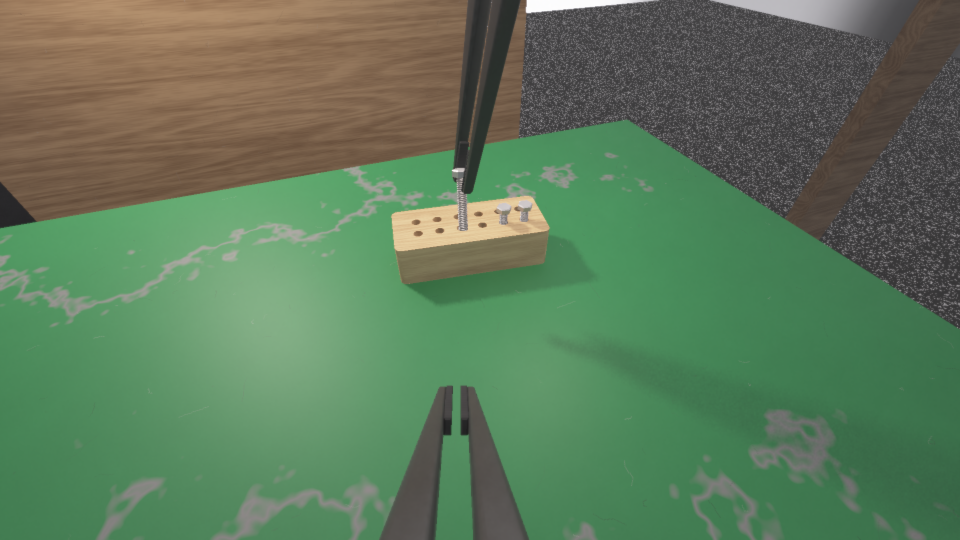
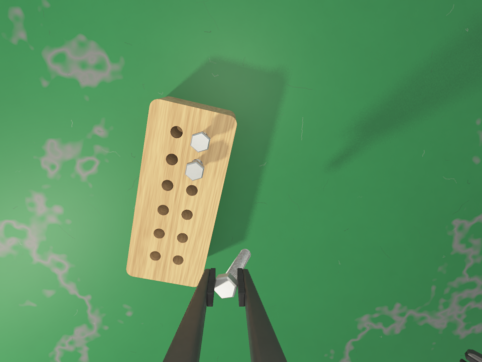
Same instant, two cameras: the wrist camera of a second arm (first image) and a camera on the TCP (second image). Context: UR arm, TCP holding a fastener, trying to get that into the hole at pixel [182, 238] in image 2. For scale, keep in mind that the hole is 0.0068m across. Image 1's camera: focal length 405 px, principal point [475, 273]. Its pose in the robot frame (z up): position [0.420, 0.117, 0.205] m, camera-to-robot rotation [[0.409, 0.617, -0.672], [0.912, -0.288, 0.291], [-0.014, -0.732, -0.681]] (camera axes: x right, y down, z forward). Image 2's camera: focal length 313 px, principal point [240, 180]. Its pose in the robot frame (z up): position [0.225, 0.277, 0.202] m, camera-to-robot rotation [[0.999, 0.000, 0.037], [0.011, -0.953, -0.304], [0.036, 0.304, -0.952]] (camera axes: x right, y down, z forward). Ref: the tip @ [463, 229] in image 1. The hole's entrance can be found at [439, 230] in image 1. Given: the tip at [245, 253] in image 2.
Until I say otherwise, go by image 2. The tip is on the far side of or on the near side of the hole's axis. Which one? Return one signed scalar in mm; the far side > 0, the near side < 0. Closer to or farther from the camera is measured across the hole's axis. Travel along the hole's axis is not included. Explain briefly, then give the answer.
Image 2: tip at [245, 253], hole at [182, 238]
Image 1: tip at [463, 229], hole at [439, 230]
Let g be the gap along the axis, d the offset away from image 2's camera, and s the offset to the right in image 2
s ≈ 36.2 mm
In image 2 it looks -0.5 mm out along the axis: 0.49 g + 0.86 d - 0.17 s = -0.5
In image 1 it looks -0.6 mm out along the axis: 0.8 g - 0.11 d - 0.59 s = -0.6
Solving: g = 24.9 mm, d = -7.6 mm
So: -7.6

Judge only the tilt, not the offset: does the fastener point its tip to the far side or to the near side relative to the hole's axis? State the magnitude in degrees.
far side, 5°

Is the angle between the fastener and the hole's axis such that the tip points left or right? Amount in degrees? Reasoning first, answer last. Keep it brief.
Tip at [245, 253]
30 mm back along its center line: [228, 280]
If it were straight, that would be at [248, 289]
The difference has a component of 20.8 px left
At about 2.27 px/mm, that's 20.8 / 2.27 = 9.2 mm
Its rear end leans asin(9.2 / 30) = 18° that way, so its tip points right
So: right, 18°

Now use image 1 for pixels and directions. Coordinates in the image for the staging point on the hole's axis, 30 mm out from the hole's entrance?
[436, 194]

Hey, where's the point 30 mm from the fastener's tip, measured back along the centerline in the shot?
[461, 180]

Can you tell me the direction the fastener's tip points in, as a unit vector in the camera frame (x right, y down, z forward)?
[0.02, 0.91, 0.41]

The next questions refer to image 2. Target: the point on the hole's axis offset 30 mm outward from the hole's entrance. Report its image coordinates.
[174, 266]

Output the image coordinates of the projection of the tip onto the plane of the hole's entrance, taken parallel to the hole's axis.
[243, 232]

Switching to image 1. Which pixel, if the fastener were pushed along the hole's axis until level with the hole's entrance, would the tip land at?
[464, 260]
